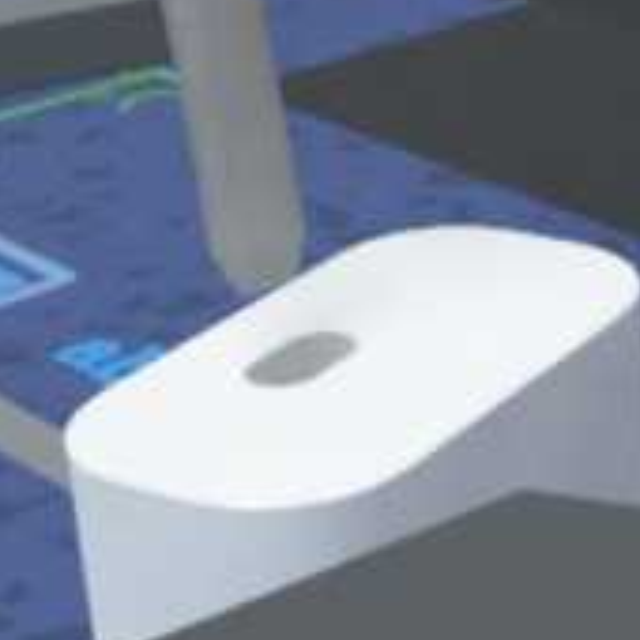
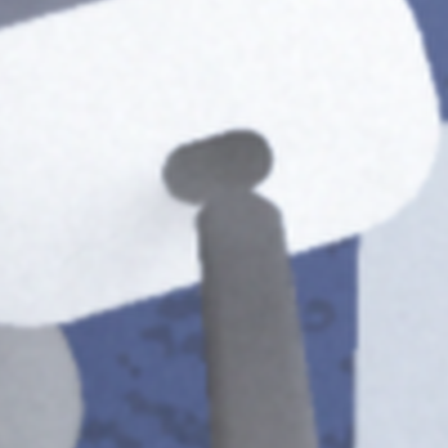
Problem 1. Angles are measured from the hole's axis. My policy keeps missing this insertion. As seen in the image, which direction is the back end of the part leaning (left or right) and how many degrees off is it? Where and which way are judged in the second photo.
Left, 3.4 degrees
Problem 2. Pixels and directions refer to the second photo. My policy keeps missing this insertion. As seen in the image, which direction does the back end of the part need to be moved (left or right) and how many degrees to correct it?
Right, 3.4 degrees
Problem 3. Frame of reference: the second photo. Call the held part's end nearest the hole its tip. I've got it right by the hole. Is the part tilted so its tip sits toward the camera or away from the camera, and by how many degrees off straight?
Tip toward the camera, 9.4°
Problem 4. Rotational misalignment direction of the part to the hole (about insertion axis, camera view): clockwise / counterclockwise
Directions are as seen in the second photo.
clockwise
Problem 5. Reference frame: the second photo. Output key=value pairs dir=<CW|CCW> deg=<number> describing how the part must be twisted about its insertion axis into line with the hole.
dir=CCW deg=14.9
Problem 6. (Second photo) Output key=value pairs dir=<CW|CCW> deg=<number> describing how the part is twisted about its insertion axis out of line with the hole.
dir=CW deg=14.9
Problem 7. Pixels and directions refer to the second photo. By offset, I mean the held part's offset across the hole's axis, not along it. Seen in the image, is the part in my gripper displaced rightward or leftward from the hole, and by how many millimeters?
Rightward, 1.2 mm
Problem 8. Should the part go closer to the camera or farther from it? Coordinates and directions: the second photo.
Closer
